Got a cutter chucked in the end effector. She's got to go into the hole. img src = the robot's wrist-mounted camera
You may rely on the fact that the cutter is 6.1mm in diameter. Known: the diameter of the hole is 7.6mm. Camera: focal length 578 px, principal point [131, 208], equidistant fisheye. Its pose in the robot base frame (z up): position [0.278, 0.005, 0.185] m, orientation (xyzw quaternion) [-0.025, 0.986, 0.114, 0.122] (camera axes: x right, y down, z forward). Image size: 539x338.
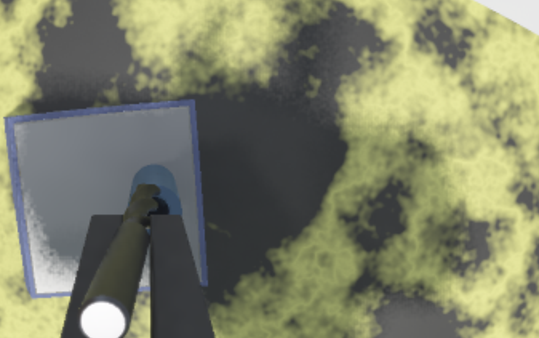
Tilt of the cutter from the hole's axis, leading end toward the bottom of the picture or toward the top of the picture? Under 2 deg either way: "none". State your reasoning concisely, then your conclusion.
Leading end at [148, 190]
50 mm back along its center line: [127, 250]
If it were straight, that would be at [147, 245]
The difference has a component of 5.1 px toward the bottom of the picture
At about 6.11 px/mm, that's 5.1 / 6.11 = 0.8 mm
Its tail end leans asin(0.8 / 50) = 1° that way, so its leading end points toward the top of the picture
Answer: none

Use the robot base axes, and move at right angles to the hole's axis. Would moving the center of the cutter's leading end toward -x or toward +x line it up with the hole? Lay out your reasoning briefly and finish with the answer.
Move to the right ≈ 1.5 mm, along [-0.98, -0.02, -0.21]
Move toward the bottom of the picture ≈ 6.9 mm, along [-0.03, 1.00, 0.02]
x: 1.5 × -0.98 + 6.9 × -0.03 = -1.7 mm
Answer: -x

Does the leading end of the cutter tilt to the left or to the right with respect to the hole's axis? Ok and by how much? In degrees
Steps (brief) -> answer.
Leading end at [148, 190]
50 mm back along its center line: [127, 250]
If it were straight, that would be at [147, 245]
The difference has a component of 19.3 px to the left
At about 6.34 px/mm, that's 19.3 / 6.34 = 3.0 mm
Its tail end leans asin(3.0 / 50) = 3° that way, so its leading end points to the right
Answer: right, 3 deg

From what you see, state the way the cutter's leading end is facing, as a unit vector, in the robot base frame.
[0.15, 0.01, -0.99]

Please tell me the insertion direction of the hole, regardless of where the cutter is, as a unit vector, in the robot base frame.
[0.21, 0.03, -0.98]

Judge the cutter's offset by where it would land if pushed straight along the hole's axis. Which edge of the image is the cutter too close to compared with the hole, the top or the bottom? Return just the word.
top

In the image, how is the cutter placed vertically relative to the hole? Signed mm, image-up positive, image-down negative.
+6.9 mm

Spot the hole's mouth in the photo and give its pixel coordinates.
[154, 212]

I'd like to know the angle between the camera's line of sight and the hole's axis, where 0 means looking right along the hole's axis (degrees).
12 deg

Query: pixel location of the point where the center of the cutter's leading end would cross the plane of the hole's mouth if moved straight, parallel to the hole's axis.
[148, 185]
